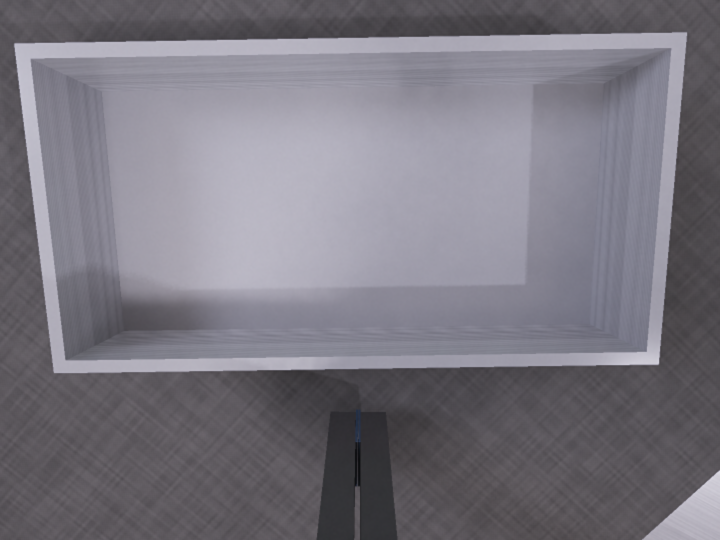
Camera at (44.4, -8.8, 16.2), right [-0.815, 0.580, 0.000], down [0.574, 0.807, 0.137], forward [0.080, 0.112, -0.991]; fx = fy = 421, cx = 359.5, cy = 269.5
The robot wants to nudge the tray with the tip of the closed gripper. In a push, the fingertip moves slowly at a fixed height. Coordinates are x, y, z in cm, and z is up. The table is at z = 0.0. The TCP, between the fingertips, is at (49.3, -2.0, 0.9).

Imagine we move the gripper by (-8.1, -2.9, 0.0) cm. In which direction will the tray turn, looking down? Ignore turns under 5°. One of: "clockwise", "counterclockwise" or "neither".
counterclockwise

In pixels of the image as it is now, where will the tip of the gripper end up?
(493, 246)

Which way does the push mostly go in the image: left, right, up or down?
up

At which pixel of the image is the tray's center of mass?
(354, 212)

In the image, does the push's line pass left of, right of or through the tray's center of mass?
Right of it
